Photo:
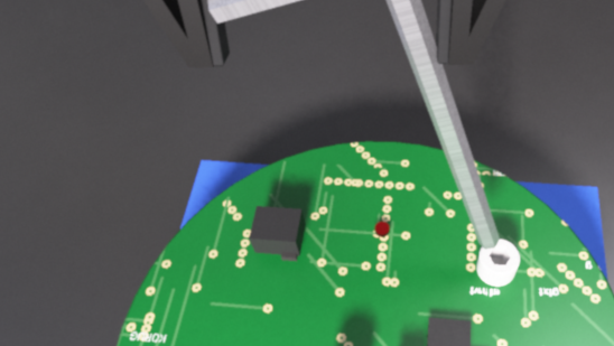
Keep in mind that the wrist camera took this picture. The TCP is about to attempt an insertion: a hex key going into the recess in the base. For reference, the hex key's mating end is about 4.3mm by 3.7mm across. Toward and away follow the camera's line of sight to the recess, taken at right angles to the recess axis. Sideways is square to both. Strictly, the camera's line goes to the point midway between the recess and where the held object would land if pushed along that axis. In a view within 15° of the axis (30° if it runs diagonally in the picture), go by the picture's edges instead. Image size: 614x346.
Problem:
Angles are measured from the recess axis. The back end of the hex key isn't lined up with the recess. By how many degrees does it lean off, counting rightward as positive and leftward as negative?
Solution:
-17.6°
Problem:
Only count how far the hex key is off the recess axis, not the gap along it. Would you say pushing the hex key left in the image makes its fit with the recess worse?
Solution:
Yes
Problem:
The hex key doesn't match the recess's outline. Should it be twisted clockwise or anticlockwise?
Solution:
clockwise
